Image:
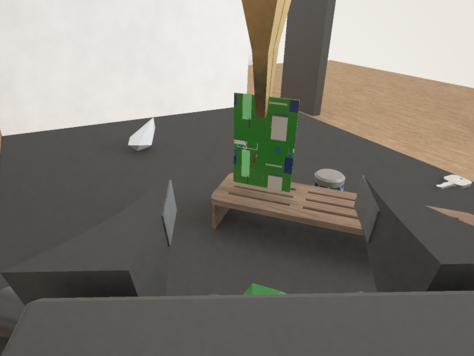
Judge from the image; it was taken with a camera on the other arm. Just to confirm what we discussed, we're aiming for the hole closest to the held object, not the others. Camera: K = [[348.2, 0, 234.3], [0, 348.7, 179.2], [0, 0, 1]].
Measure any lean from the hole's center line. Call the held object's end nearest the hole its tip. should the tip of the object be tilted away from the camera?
no
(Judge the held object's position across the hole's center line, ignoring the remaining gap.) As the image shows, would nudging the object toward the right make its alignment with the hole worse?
No
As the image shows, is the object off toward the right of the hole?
No
